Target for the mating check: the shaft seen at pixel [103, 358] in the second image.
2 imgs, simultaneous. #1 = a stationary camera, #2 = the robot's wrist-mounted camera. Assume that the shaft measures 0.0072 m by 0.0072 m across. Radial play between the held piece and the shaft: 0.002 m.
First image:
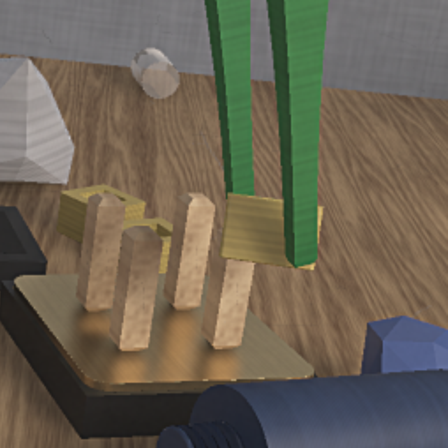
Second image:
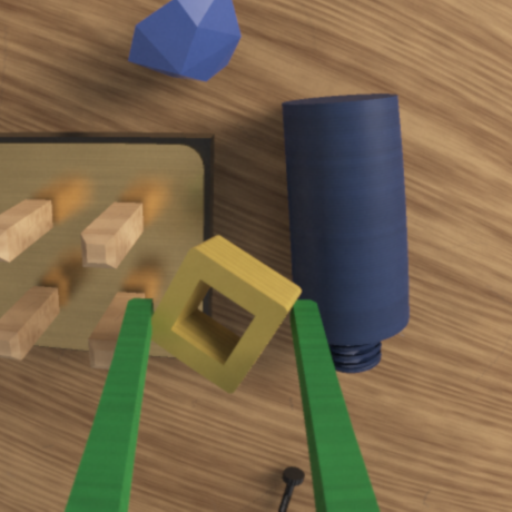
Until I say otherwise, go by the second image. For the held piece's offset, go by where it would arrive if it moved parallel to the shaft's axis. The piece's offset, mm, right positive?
21 mm

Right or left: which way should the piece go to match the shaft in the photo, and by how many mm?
Left, 21 mm

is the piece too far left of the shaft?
no

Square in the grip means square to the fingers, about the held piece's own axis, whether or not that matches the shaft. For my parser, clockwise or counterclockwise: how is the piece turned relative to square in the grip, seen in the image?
clockwise

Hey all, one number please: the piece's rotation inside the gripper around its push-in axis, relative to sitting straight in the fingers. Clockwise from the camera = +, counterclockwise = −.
29.0°

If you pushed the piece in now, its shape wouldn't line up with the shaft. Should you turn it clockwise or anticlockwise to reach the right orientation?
Turn it anticlockwise.

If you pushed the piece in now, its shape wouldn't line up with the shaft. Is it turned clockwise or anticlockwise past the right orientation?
It's turned clockwise past it.

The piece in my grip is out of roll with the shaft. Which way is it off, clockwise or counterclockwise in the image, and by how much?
Clockwise, by 27.6°.

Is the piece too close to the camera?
Yes.

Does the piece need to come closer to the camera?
No.

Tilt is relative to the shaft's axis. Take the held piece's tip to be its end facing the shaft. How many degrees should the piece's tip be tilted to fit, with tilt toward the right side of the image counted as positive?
-15.6°

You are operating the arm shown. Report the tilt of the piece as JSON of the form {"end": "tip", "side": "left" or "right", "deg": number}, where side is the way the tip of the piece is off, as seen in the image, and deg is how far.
{"end": "tip", "side": "right", "deg": 15.6}
